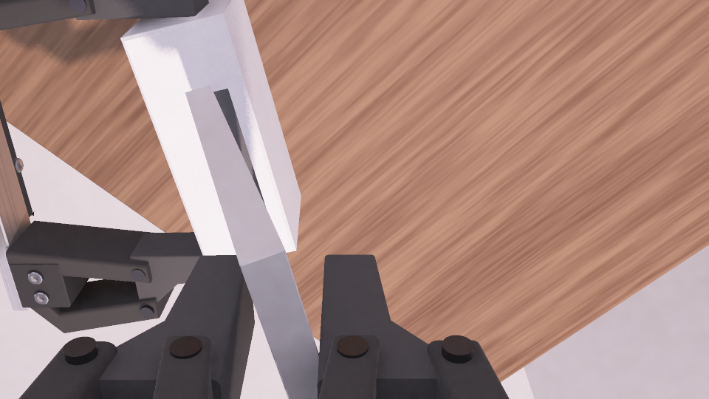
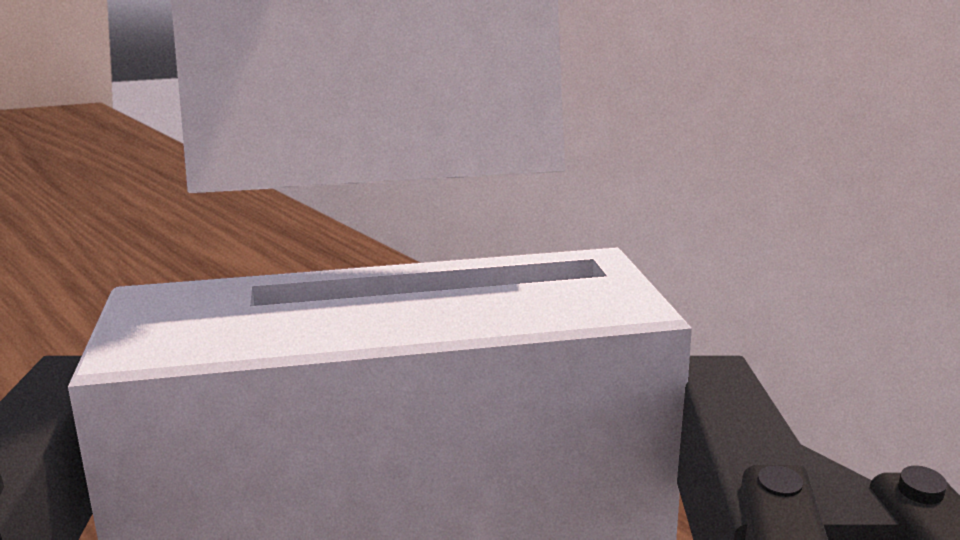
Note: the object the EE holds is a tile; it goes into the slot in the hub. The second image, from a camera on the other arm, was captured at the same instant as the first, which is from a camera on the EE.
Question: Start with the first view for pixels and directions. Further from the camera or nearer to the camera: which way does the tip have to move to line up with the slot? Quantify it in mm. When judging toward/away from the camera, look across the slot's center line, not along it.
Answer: further, 5.1 mm
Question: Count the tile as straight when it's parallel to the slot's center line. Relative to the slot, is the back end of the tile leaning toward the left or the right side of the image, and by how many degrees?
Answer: Toward the right side, 13.4 degrees
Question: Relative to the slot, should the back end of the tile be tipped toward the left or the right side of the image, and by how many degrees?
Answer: Toward the left side, 13.4 degrees
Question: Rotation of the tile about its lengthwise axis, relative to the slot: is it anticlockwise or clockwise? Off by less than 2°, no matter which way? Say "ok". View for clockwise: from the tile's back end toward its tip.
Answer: ok
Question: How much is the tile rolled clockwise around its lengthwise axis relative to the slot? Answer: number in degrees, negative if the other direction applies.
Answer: -0.4
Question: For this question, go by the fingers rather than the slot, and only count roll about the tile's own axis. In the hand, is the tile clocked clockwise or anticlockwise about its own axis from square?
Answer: anticlockwise
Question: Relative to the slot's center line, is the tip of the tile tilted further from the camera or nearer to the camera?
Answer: further
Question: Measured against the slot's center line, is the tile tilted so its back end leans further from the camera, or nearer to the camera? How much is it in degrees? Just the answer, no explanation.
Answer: nearer, 7.8°
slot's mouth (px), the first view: (241, 170)
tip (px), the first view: (227, 173)
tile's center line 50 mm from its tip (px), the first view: (259, 258)
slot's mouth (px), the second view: (430, 281)
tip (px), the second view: (380, 182)
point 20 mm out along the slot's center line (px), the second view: (425, 141)
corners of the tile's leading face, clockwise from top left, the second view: (187, 193), (193, 192), (552, 172), (565, 172)
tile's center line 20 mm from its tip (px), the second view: (370, 28)
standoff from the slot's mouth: 15.0 mm
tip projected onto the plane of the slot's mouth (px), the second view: (386, 286)
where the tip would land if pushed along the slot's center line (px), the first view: (234, 151)
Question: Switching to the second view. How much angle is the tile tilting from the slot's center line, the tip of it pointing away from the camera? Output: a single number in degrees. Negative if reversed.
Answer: -15.4
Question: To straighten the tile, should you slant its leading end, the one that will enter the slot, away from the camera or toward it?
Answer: away
